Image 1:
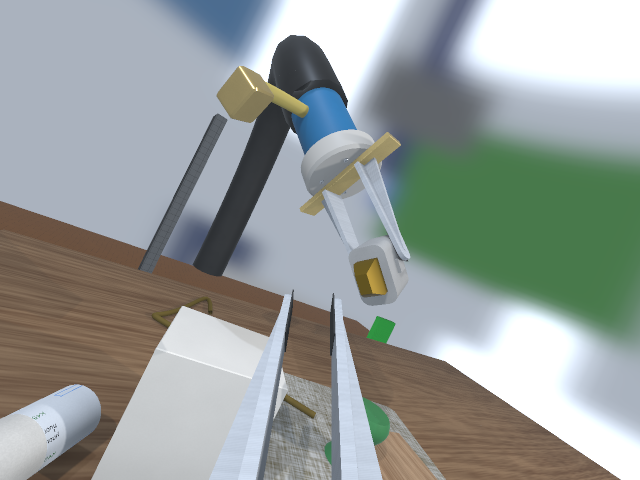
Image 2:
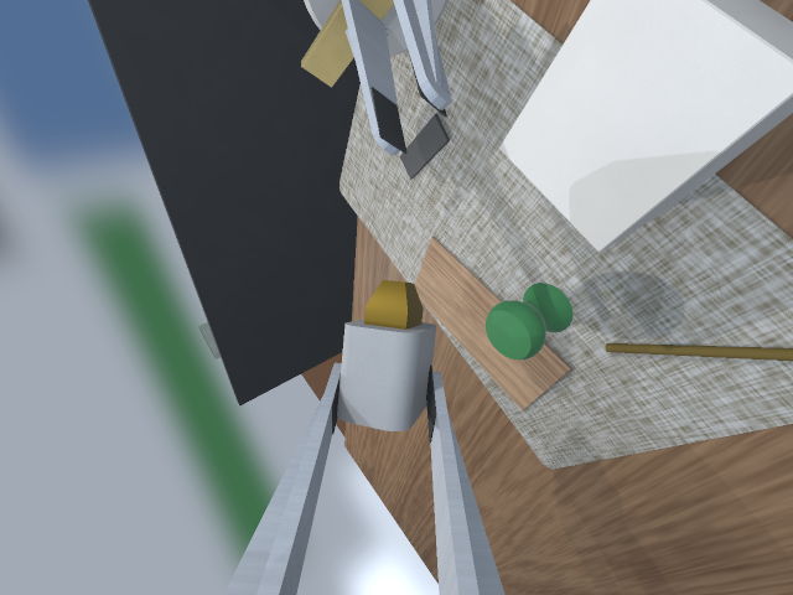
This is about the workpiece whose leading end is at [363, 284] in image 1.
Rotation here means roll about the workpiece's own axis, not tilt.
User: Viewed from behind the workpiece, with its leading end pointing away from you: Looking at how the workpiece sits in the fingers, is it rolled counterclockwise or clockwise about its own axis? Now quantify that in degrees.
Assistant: counterclockwise, 18°

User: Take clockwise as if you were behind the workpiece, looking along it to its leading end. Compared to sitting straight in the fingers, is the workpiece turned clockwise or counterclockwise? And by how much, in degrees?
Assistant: counterclockwise, 18°

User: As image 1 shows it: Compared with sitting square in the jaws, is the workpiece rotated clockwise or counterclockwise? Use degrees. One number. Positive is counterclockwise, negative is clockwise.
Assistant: -18
